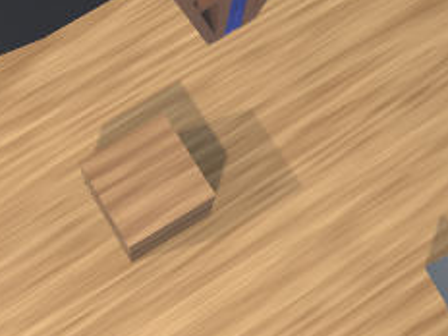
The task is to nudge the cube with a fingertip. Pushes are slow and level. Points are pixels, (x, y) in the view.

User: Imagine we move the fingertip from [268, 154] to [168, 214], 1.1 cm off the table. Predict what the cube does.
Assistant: It slides, and turns clockwise by about 40° (seen from above).
